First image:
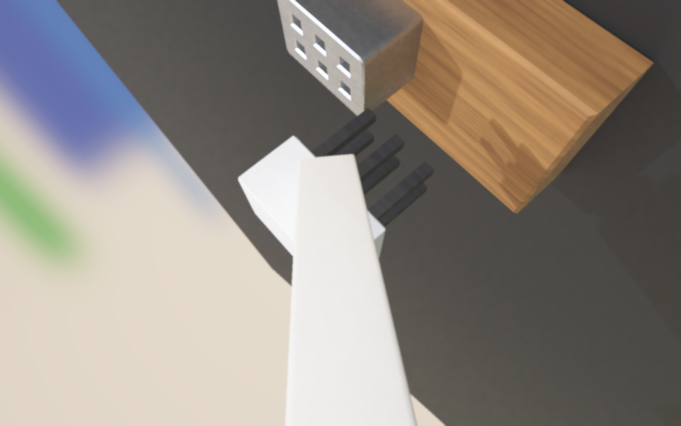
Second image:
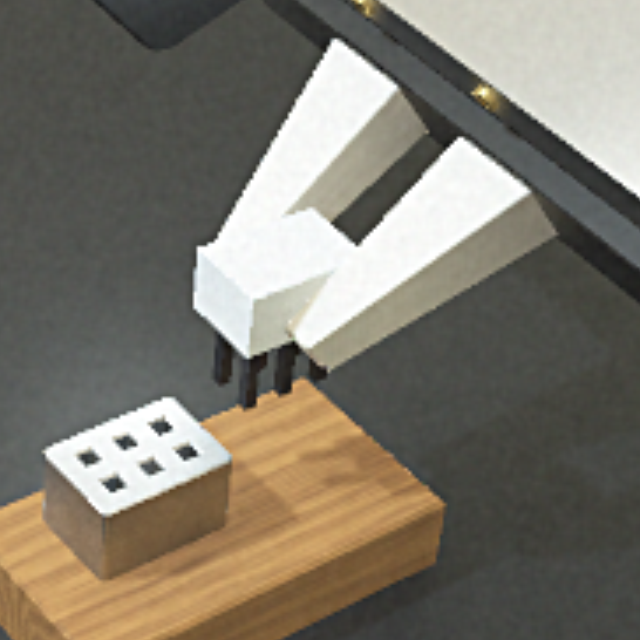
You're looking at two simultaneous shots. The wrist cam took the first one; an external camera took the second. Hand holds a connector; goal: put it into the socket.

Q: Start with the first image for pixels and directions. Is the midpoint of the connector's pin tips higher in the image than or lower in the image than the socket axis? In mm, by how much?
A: 25.7 mm lower
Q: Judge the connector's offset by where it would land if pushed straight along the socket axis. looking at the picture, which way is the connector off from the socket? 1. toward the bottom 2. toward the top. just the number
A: 1
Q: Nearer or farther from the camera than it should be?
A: nearer
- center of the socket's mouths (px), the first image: (320, 56)
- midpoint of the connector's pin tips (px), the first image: (397, 150)
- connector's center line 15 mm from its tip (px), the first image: (342, 195)
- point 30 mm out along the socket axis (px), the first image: (212, 134)
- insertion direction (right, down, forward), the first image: [0.75, -0.62, 0.22]
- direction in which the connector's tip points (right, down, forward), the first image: [0.75, -0.62, 0.22]
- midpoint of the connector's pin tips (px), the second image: (269, 378)
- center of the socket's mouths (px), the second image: (138, 453)
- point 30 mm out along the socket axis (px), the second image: (147, 323)
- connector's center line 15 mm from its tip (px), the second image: (276, 315)
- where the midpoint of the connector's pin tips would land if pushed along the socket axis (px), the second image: (267, 396)
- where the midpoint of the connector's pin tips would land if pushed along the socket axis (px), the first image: (412, 138)
